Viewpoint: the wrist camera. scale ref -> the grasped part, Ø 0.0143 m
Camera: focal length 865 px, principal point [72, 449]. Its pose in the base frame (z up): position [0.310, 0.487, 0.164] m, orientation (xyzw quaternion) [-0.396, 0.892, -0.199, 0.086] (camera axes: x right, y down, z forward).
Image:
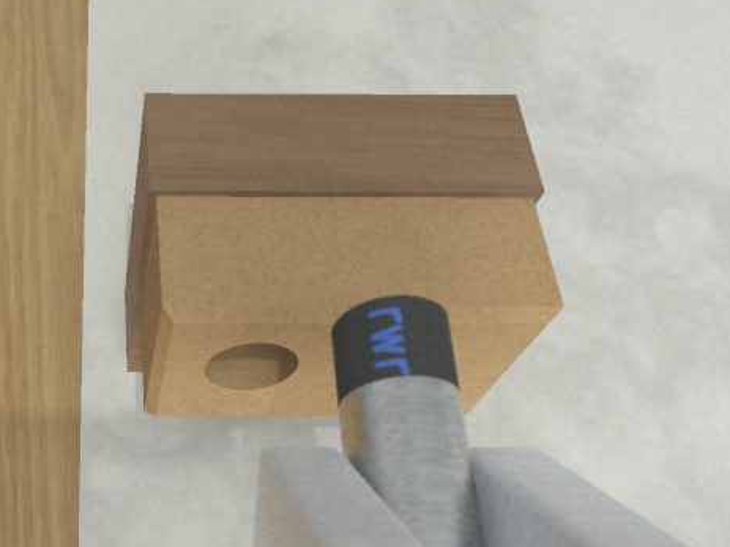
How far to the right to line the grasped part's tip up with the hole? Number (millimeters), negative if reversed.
-19.7

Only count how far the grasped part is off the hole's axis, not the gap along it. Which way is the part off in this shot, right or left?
It's off to the right.

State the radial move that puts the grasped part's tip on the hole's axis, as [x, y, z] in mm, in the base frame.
[7.7, 8.5, -28.2]

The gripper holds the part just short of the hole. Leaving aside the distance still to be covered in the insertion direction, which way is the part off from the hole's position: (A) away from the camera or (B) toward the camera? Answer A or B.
B

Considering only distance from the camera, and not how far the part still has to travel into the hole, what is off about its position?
It is too close to the camera

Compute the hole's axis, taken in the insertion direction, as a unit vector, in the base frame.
[0.74, -0.67, 0.00]

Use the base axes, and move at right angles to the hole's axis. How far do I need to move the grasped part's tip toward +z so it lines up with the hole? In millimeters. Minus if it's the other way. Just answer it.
-28.2

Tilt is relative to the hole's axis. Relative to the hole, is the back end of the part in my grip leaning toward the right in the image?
No

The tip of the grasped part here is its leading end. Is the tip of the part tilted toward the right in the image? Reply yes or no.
yes

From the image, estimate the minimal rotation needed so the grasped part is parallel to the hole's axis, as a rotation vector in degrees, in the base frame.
[0, 0, 3]

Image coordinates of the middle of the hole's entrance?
[251, 367]

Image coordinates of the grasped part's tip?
[388, 325]

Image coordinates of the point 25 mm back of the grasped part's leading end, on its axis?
[411, 504]

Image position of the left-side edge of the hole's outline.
[205, 374]

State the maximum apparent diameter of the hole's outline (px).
94 px

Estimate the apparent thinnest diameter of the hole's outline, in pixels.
46 px

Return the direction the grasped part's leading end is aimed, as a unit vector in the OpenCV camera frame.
[0.05, -0.90, 0.43]

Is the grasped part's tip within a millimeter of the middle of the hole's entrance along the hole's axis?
No

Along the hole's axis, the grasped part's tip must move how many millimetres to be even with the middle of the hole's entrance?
10.2 mm

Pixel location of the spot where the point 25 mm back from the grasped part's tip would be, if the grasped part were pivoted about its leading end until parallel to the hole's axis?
[420, 505]

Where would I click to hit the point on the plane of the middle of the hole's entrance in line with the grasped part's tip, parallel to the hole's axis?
[376, 261]

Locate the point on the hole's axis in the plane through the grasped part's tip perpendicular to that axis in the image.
[256, 423]

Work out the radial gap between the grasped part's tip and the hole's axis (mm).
30.5 mm
